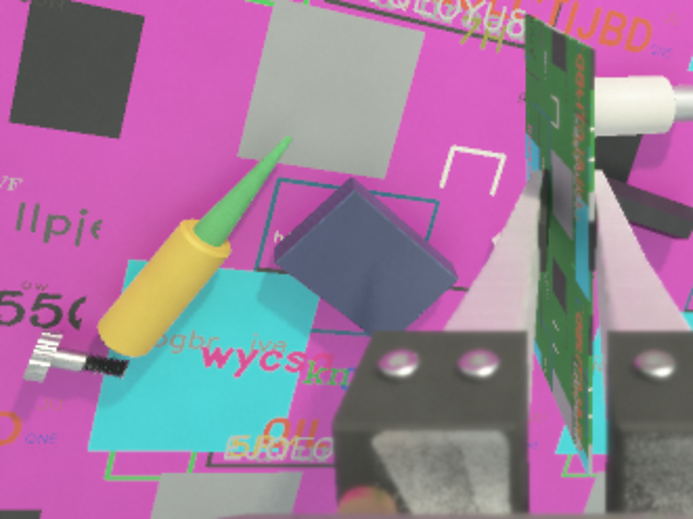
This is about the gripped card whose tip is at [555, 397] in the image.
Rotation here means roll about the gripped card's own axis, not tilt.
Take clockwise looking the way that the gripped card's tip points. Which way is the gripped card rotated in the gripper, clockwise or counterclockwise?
Counterclockwise
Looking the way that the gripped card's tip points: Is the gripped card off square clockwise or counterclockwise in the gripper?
Counterclockwise
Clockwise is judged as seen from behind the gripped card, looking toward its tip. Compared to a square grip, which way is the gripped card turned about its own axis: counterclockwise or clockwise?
Counterclockwise
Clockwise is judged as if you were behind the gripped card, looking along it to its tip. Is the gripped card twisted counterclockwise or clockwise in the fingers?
Counterclockwise
